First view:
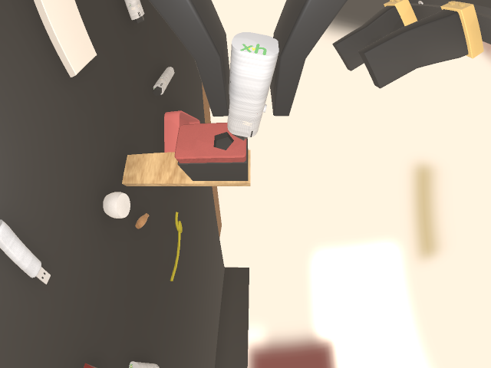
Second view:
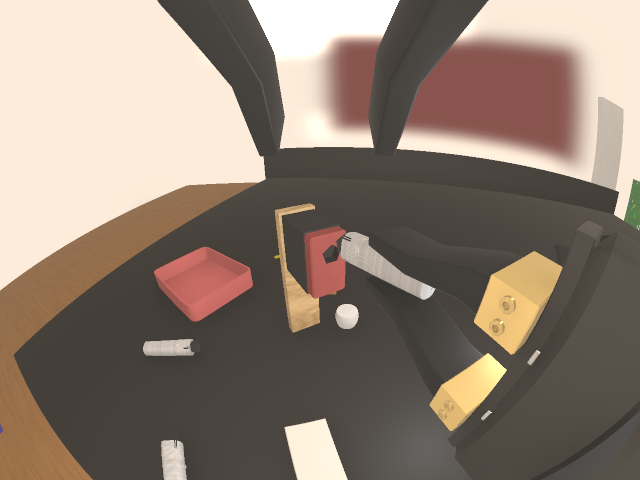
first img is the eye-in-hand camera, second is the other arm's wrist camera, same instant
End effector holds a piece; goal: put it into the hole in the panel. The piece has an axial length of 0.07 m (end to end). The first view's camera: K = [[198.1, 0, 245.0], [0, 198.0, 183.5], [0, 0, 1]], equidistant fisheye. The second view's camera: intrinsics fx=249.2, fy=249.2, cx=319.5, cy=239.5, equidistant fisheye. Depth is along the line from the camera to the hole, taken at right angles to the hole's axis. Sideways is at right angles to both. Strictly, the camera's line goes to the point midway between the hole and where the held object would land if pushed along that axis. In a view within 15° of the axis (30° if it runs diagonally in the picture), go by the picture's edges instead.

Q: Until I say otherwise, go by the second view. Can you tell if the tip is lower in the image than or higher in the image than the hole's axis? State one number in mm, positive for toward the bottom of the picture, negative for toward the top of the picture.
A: -11.0

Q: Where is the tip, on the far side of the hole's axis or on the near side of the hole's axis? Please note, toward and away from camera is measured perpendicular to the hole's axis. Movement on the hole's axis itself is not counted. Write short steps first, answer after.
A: The second view: tip at x=343, y=243, hole at x=331, y=254
The first view: tip at x=242, y=131, hole at x=223, y=140
Let g be the gap along the axis, d the offset away from the second view's camera, and s the offset downward in the second view
s ≈ -11.0 mm
In the second view it looks 1.5 mm out along the axis: 0.65 g + 0.76 d + 0.03 s = 1.5
In the first view it looks 2.6 mm out along the axis: 0.5 g - 0.42 d + 0.76 s = 2.6
Solving: g = 13.9 mm, d = -9.5 mm
Answer: near side

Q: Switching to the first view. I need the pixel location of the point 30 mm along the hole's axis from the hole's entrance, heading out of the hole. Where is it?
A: x=216, y=117

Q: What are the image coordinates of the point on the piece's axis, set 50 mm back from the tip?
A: x=250, y=78

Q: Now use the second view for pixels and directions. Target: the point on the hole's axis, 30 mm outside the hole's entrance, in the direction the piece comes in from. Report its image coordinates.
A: x=355, y=273

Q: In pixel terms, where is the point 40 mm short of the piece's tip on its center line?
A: x=386, y=262

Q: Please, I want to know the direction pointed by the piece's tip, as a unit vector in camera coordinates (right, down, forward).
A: [-0.51, -0.25, 0.82]

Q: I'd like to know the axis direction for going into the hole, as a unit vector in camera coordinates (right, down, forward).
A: [-0.47, -0.37, 0.80]

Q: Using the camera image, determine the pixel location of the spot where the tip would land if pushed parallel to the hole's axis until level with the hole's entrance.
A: x=332, y=235

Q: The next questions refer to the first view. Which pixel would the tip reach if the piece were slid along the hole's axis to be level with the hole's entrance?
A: x=243, y=141
